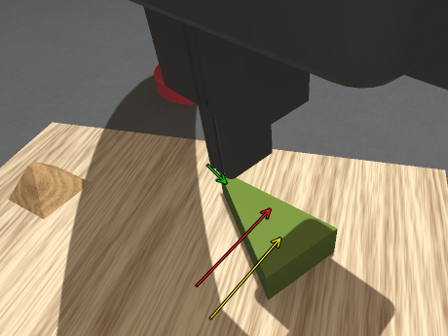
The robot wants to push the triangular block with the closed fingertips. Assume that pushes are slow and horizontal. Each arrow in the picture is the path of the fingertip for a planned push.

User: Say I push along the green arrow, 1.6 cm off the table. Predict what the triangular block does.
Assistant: It slides along with almost no turn.
